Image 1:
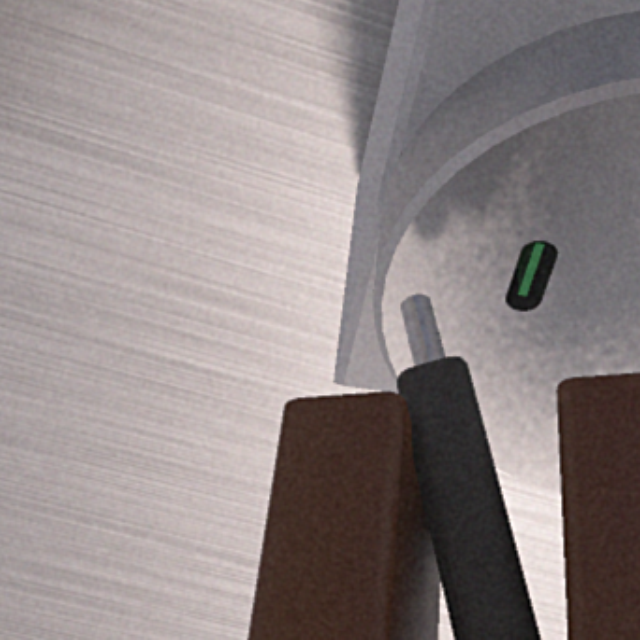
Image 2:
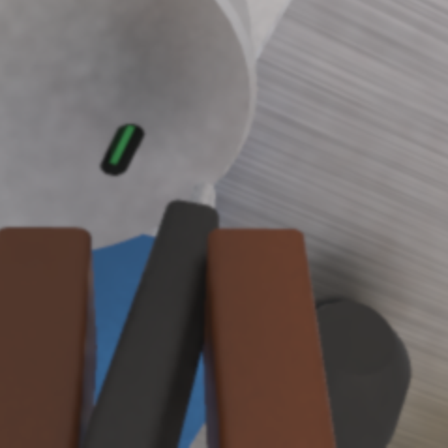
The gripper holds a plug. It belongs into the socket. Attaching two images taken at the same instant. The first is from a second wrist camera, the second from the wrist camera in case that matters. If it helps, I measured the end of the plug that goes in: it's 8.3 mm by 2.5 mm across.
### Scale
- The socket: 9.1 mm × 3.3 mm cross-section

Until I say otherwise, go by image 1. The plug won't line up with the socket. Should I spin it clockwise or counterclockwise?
Spin it 20° clockwise.
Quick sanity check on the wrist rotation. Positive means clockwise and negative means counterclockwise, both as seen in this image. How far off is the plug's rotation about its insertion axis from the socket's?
-20°
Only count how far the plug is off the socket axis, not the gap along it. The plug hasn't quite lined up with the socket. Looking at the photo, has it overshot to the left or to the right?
It has overshot to the left.
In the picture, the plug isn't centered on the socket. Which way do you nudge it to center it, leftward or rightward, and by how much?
Rightward, 9.4 mm
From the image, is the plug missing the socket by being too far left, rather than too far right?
Yes
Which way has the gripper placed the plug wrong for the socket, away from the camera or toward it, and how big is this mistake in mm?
Toward the camera, 1.8 mm.
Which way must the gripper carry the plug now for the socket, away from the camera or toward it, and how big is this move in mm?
Away from the camera, 1.8 mm.
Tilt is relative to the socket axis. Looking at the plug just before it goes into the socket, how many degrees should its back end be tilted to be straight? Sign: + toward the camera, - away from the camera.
+14°
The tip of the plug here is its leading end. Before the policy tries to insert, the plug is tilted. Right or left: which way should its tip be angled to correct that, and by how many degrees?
Right, 15 degrees
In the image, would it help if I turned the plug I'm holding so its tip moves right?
Yes
